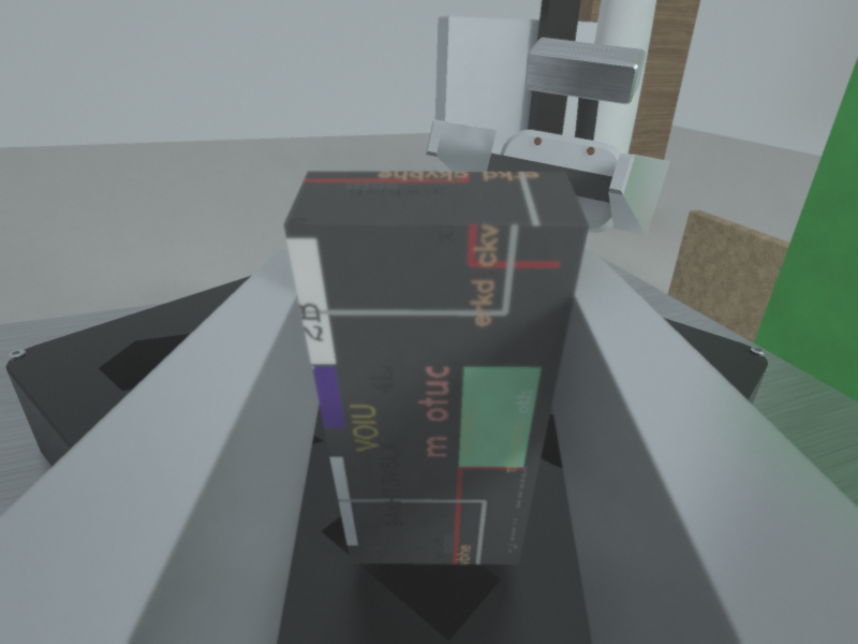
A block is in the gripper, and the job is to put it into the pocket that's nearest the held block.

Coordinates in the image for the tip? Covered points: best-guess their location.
(434, 531)
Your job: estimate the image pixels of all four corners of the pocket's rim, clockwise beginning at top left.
(320, 531), (376, 488), (501, 579), (448, 641)
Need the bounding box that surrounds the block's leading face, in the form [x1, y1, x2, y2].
[351, 501, 518, 564]
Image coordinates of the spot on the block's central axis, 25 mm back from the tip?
(435, 470)
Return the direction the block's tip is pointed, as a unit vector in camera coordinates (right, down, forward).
[0.00, 0.77, 0.63]
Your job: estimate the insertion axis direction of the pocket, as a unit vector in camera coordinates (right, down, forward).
[-0.03, 0.88, 0.47]
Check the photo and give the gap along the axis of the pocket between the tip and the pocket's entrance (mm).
6.0
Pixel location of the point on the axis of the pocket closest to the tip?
(407, 537)
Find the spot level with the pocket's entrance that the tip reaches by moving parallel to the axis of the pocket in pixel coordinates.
(434, 548)
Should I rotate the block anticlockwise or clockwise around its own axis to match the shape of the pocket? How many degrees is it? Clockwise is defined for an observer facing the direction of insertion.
40.4 degrees clockwise
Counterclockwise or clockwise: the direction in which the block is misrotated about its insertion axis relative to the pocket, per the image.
counterclockwise
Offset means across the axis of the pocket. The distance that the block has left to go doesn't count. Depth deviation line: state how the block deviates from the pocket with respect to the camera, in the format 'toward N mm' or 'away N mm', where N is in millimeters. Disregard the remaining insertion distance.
away 1.9 mm
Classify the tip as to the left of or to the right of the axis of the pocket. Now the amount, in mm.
6.5 mm right
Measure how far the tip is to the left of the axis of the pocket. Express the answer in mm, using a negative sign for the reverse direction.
-6.5
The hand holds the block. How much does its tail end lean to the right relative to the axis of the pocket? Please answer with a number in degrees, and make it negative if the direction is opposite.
-1.6
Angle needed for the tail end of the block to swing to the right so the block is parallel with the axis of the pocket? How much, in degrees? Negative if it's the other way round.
1.6
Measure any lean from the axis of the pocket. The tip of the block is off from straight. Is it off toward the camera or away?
away
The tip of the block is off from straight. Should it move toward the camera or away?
toward
